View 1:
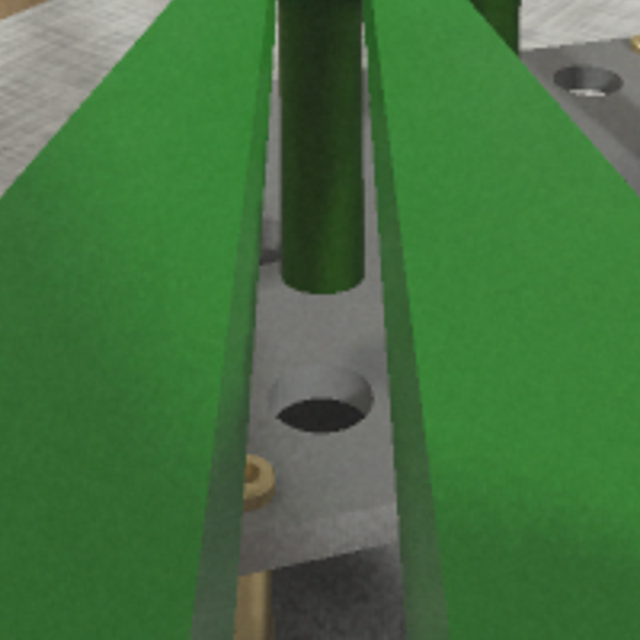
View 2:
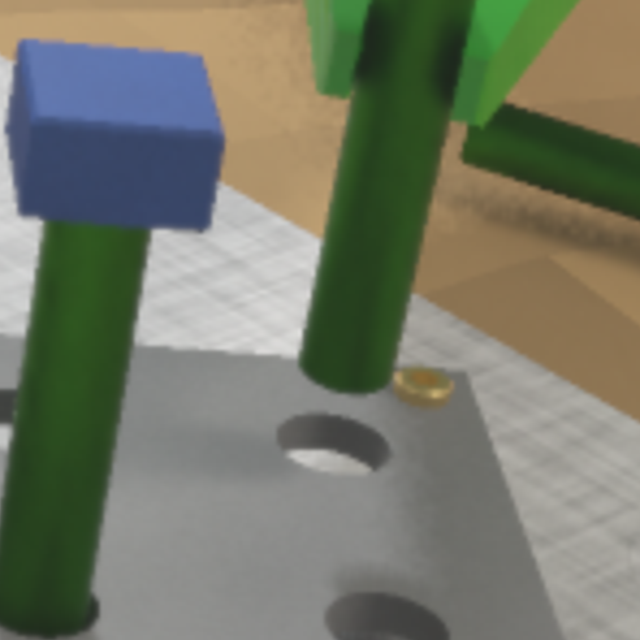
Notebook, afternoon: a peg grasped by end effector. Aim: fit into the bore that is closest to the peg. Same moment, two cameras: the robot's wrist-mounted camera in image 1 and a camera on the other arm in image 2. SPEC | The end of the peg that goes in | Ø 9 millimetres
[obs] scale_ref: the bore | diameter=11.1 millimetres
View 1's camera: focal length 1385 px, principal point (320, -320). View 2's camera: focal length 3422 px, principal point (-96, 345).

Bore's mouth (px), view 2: (333, 443)
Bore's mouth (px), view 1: (320, 397)
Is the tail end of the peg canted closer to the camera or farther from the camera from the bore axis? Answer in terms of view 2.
Closer
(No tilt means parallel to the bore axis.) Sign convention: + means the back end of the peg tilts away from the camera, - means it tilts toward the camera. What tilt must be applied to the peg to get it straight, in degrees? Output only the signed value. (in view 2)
+6
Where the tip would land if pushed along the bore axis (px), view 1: (322, 368)
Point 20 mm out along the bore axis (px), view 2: (371, 259)
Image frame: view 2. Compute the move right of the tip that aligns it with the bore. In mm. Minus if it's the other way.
0
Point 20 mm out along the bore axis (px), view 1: (320, 218)
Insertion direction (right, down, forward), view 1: [0.00, 0.99, 0.15]
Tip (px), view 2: (345, 366)
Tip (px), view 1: (322, 274)
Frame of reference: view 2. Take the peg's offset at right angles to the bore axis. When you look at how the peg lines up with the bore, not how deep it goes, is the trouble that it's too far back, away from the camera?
No
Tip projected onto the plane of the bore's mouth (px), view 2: (325, 466)
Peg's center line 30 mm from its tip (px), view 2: (404, 91)
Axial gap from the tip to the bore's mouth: 11 mm
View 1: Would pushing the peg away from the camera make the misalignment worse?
Yes
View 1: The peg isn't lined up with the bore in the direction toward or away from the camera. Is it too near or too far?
Too far
